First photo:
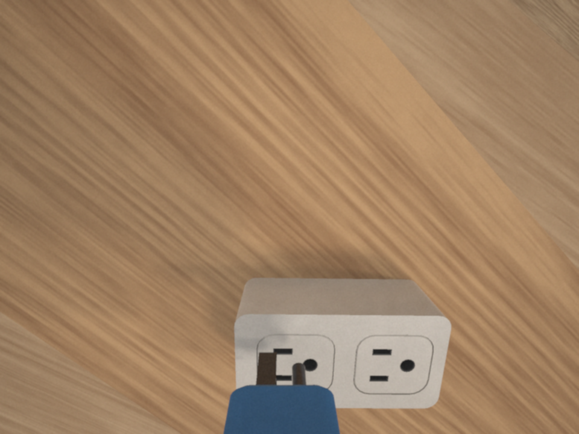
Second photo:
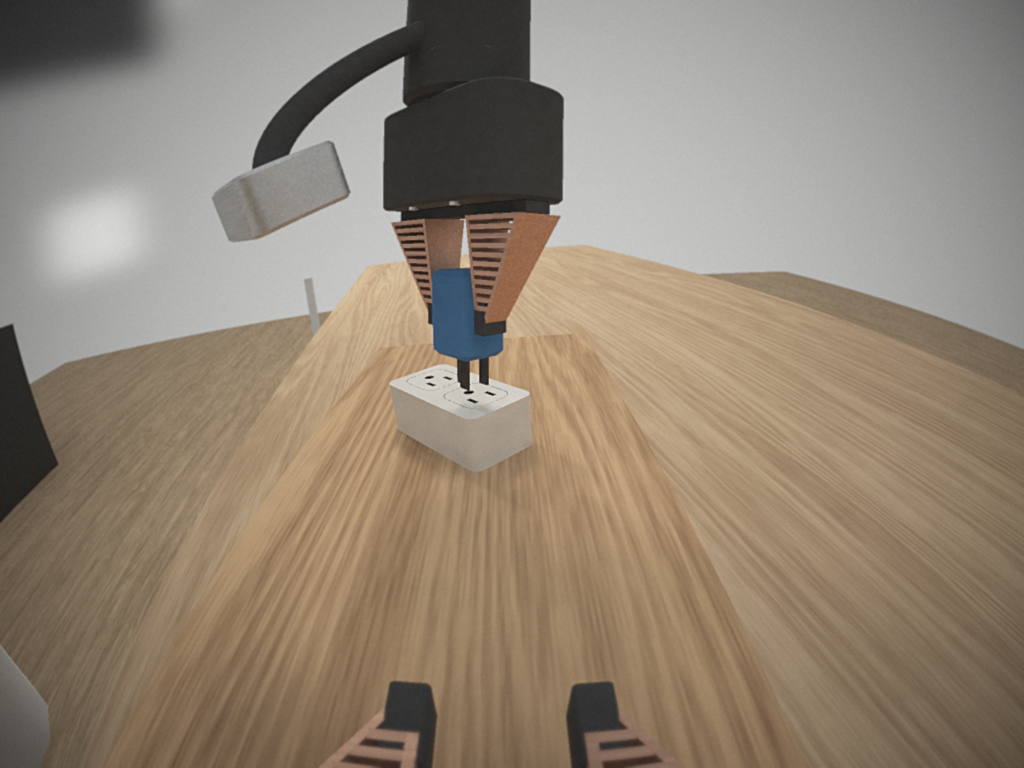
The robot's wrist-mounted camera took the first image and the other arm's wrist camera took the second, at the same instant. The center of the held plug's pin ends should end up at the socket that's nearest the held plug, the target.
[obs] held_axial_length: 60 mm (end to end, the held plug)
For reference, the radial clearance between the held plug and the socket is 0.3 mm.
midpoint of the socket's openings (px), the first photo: x=295, y=365
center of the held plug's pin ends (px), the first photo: x=282, y=366
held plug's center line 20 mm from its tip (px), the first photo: x=281, y=420
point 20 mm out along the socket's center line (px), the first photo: x=297, y=408
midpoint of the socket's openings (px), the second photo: x=475, y=394
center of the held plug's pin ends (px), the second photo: x=468, y=384
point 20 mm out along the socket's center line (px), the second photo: x=472, y=360
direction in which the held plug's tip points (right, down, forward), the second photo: [-0.01, 0.96, 0.29]
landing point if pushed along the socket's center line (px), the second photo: x=470, y=401
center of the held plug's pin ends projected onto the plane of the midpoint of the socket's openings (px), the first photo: x=282, y=348

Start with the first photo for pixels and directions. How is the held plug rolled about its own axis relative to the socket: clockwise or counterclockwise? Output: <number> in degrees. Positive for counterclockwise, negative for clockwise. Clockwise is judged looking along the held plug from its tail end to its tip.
0

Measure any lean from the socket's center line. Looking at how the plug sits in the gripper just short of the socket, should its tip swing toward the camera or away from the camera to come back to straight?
Its tip should swing 6° away from the camera.

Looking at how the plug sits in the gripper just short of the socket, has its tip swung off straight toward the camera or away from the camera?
Its tip has swung 6° toward the camera.

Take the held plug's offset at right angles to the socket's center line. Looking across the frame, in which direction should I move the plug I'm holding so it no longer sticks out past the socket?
To the right.

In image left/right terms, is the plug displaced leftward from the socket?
Yes

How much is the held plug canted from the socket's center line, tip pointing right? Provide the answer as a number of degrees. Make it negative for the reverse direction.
0

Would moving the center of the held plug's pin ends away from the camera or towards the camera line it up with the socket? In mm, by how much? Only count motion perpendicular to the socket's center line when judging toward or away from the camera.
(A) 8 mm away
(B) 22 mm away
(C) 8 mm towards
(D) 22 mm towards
A

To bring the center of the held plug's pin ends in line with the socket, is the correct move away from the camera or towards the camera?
away

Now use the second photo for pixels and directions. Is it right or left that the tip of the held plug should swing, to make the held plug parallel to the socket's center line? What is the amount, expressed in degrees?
right, 5°

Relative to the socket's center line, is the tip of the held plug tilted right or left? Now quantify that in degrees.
left, 5°
